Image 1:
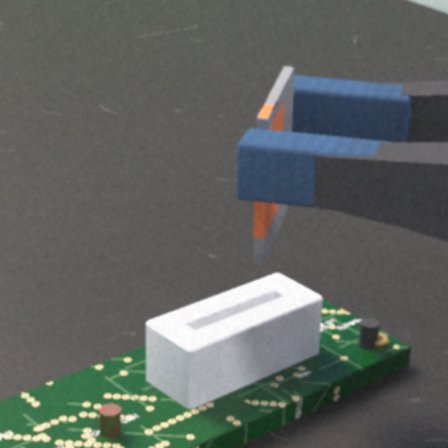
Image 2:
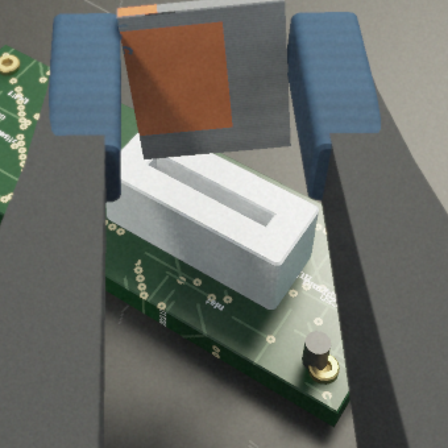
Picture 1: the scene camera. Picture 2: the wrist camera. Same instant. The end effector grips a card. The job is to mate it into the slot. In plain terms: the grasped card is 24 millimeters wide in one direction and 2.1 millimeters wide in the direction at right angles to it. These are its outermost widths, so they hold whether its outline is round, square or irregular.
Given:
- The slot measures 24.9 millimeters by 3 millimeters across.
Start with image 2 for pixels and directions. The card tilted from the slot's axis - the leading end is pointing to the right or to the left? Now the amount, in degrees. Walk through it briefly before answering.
Leading end at (216, 149)
30 mm back along its center line: (201, 14)
If it were straight, that would be at (223, 12)
The difference has a component of 22.6 px to the left
At about 6.95 px/mm, that's 22.6 / 6.95 = 3.3 mm
Its rear end leans asin(3.3 / 30) = 6° that way, so its leading end points to the right
Answer: 6° right

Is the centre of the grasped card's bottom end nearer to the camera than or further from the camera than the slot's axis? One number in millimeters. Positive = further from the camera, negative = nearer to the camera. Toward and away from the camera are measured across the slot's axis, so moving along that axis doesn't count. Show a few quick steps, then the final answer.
Image 2: leading end at (216, 149), slot at (209, 188)
Image 1: leading end at (271, 234), slot at (237, 308)
Let g be the gap along the axis, d the offset away from image 2's camera, and s the offset to the right in image 2
s ≈ 0.8 mm
In image 2 it looks 6.4 mm out along the axis: 0.63 g + 0.78 d = 6.4
In image 1 it looks 6.3 mm across the axis (right is positive): -0.95 d + 0.32 s = 6.3
Solving: g = 18.0 mm, d = -6.4 mm
Answer: -6.4

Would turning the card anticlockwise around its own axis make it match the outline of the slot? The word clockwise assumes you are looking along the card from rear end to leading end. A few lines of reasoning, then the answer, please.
Across its leading end, its midline runs from (143, 155) to (290, 142)
Matched to the slot, that would run from (156, 122) to (281, 177)
So it's rolled about 36° anticlockwise
Answer: no

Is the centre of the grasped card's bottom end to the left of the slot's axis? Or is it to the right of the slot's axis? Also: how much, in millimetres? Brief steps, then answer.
Leading end at (216, 149), slot at (209, 188)
Gap along the axis ≈ 18.2 mm
Pushed straight in, it lands at (212, 217)
Its miss has a component of 4.8 px to the right
Scale that way ≈ 5.66 px/mm
Offset = 4.8 / 5.66 = 0.8 mm
Answer: 0.8 mm right

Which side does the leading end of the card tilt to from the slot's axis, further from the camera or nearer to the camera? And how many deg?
1° further
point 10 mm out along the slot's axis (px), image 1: (238, 266)
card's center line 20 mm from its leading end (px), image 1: (274, 147)
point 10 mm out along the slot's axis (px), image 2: (211, 151)
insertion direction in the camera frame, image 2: [0.01, 0.73, 0.68]
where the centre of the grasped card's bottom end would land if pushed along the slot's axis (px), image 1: (267, 312)

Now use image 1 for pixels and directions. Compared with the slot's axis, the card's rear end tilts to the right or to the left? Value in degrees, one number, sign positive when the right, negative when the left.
-1
